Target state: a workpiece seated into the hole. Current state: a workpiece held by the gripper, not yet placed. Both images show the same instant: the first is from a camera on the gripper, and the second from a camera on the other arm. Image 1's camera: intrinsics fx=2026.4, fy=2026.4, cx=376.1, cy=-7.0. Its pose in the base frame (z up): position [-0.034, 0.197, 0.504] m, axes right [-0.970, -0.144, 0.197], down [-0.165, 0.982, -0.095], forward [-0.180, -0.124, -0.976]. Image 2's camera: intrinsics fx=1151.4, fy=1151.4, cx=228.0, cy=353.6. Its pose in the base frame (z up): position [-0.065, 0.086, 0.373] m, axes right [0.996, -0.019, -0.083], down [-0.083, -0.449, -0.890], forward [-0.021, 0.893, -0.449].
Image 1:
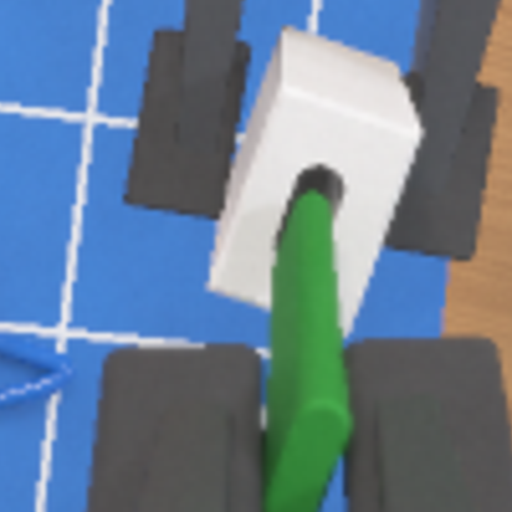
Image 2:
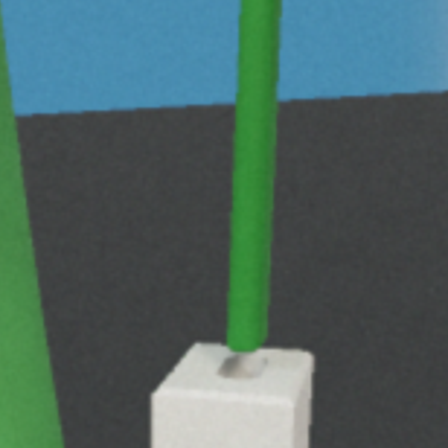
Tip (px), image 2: (247, 344)
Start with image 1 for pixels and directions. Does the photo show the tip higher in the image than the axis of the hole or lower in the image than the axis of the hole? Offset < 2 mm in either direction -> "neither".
neither
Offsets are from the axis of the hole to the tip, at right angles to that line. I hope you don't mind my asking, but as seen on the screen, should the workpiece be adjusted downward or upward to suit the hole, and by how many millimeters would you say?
Upward, 1.5 mm
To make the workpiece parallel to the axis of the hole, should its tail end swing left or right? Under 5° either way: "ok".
ok
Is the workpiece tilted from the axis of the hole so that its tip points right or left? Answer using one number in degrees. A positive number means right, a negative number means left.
0
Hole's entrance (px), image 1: (308, 218)
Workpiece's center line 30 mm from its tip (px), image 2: (259, 57)
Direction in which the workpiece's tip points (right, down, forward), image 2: [-0.04, 0.97, 0.24]
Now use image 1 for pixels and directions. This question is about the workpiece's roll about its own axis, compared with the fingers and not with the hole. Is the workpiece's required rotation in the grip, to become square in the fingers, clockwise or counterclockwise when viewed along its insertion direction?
Counterclockwise
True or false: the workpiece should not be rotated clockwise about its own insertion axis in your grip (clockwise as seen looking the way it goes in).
True
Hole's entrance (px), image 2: (243, 366)
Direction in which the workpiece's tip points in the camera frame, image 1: [-0.04, -0.10, 0.99]
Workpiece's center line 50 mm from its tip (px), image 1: (304, 406)
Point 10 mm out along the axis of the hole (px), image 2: (246, 274)
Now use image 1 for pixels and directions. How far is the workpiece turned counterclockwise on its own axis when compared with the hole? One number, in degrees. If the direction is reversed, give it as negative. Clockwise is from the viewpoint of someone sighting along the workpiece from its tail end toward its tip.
0
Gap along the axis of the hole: 2.1 mm
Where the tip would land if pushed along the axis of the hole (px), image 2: (246, 363)
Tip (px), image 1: (301, 239)
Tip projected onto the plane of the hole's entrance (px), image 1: (301, 234)
